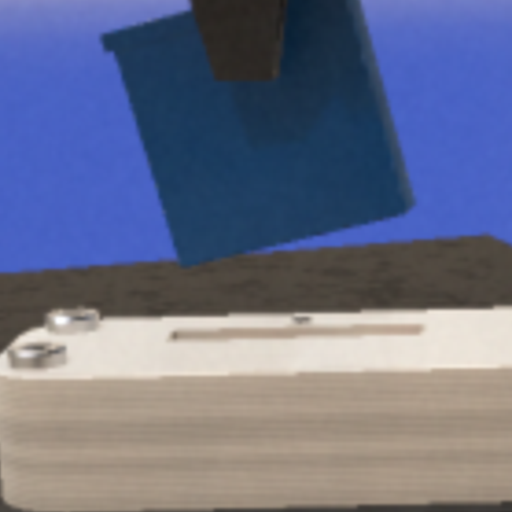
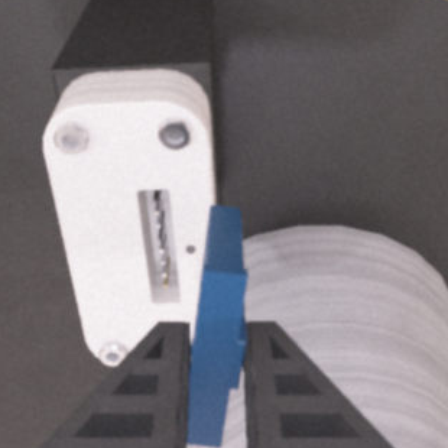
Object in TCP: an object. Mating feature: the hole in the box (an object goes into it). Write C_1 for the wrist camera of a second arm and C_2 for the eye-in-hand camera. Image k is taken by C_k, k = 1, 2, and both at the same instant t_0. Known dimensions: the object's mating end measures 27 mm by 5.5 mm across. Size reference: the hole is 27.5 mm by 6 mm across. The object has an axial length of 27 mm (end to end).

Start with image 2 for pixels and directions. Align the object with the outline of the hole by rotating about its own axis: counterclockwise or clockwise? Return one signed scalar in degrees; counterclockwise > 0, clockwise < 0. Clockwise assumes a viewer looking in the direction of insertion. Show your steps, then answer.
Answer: Across its leading end, its midline runs from (200, 273) to (231, 277)
Matched to the hole, that would run from (200, 276) to (231, 275)
So it's rolled about 10° clockwise
Final answer: 10

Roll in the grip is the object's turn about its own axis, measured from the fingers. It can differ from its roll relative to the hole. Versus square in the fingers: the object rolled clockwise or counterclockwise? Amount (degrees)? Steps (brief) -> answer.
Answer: Across its leading end, its midline runs from (200, 273) to (231, 277)
Square in the fingers, that would run from (200, 275) to (231, 275)
So it's rolled about 7° clockwise
Final answer: 7° clockwise

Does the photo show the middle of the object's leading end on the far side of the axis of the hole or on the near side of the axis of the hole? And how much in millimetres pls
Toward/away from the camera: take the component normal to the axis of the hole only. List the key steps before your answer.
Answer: Image 2: leading end at (216, 275), hole at (160, 250)
Image 1: leading end at (298, 237), hole at (296, 332)
Let g be the gap along the axis, d the offset away from image 2's camera, and s the offset to the right in image 2
s ≈ 10.5 mm
In image 2 it looks 3.4 mm out along the axis: 0.62 g + 0.78 d - 0.05 s = 3.4
In image 1 it looks 10.5 mm out along the axis: 0.98 g - 0.05 d + 0.19 s = 10.5
Solving: g = 8.6 mm, d = -1.8 mm
Final answer: 1.8 mm to the near side

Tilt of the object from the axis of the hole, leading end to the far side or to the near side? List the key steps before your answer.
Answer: If it were straight, the object would be seen about 40° from end-on
It's seen about 27° from end-on
Its back end leans 40 - 27 = 13° to the near side, so its leading end points to the far side
Final answer: Far side
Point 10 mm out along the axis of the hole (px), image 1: (291, 239)
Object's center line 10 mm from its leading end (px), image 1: (272, 149)
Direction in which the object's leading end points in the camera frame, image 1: [0.26, 0.93, 0.27]
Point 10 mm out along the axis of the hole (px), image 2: (155, 285)
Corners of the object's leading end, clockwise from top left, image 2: (209, 203), (241, 207), (221, 342), (192, 338)
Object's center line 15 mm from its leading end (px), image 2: (214, 320)
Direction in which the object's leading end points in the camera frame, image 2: [0.02, -0.34, 0.94]
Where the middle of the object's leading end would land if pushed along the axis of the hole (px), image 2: (216, 246)
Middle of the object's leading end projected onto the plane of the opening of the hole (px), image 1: (302, 312)

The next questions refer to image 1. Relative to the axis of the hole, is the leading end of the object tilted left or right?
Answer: Right

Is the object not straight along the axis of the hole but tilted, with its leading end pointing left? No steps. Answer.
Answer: No
